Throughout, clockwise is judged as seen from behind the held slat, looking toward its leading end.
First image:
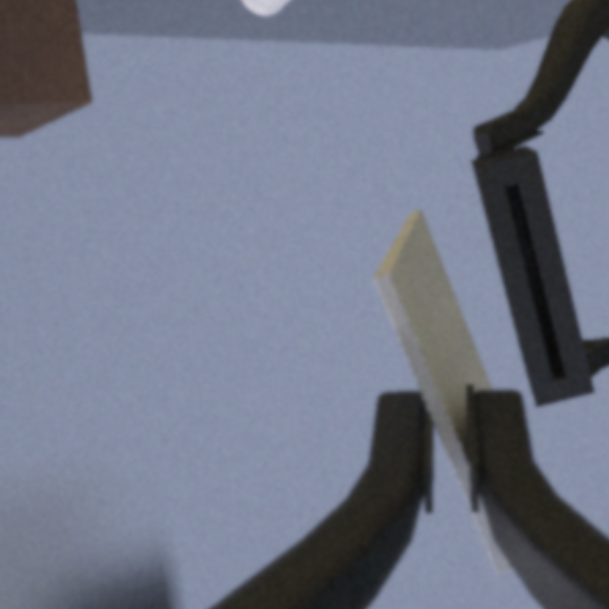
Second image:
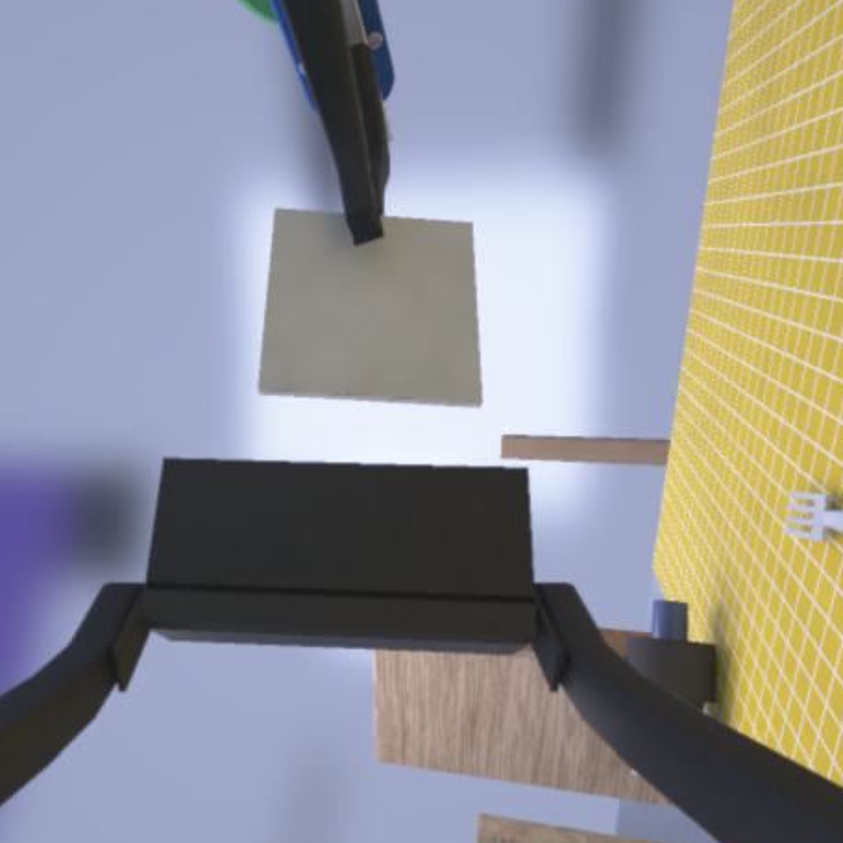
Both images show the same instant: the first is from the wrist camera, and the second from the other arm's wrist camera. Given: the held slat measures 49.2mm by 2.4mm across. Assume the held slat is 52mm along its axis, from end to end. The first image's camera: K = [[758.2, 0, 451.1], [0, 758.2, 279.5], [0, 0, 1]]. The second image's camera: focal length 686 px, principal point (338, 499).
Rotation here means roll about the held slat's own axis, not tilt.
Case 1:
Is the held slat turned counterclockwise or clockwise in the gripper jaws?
Counterclockwise
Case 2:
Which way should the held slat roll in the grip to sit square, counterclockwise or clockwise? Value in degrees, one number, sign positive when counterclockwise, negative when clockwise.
-20
